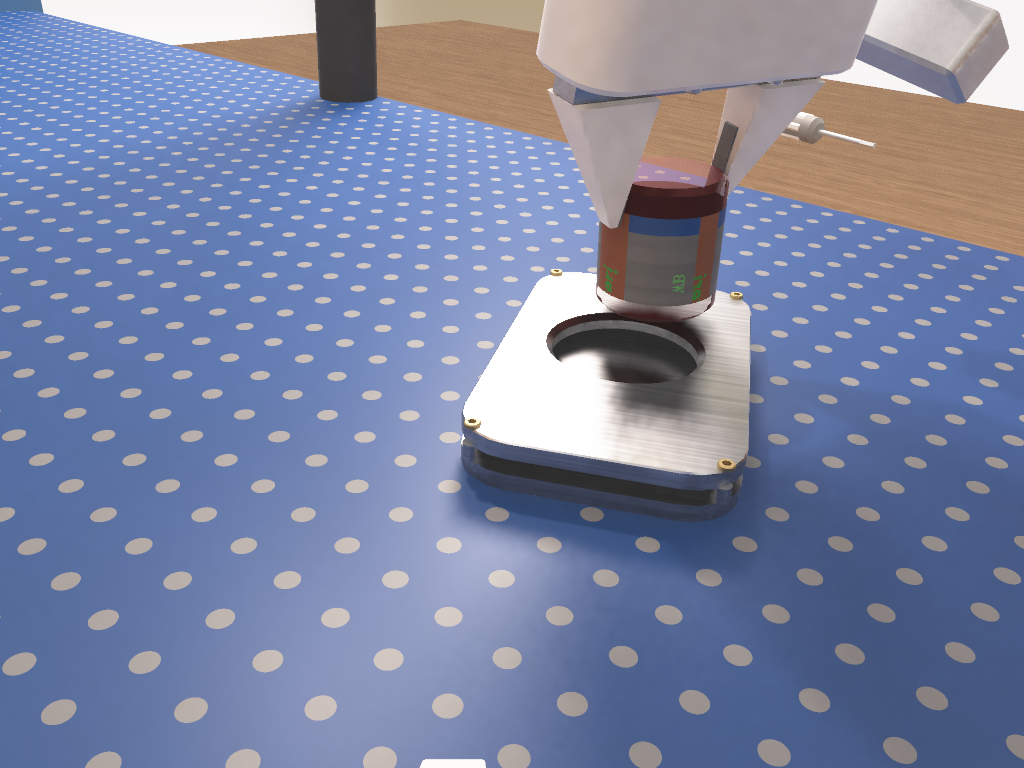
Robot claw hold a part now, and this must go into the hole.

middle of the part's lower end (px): x=654, y=299
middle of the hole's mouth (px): x=625, y=345
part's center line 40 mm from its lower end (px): x=664, y=184
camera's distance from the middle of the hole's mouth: 28.6 cm
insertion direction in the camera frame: [-0.04, 0.88, 0.48]
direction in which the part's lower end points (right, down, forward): [0.00, 0.87, 0.49]
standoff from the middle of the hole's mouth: 5.3 mm
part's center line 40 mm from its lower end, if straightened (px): x=669, y=184
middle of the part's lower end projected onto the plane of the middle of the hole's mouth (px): x=652, y=314
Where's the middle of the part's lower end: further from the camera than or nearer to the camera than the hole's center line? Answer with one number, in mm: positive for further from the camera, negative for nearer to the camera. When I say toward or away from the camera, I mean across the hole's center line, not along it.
27.1
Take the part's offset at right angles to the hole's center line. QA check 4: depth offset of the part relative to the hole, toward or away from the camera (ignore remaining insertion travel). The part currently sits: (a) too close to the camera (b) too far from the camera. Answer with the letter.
b
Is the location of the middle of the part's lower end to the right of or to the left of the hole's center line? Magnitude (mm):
right, 7.5 mm
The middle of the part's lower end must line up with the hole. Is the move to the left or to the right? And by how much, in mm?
left, 7.5 mm
